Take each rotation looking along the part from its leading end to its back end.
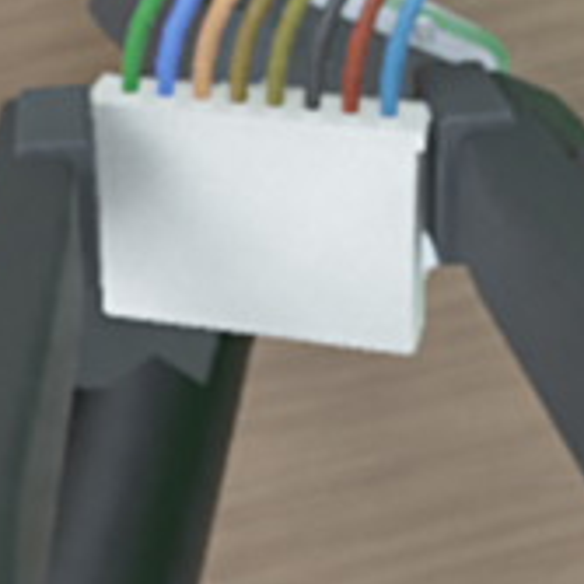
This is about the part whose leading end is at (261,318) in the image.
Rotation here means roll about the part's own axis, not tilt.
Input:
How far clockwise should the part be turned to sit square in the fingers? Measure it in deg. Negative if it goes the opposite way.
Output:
21
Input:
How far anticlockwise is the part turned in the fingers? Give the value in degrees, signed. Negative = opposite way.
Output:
21
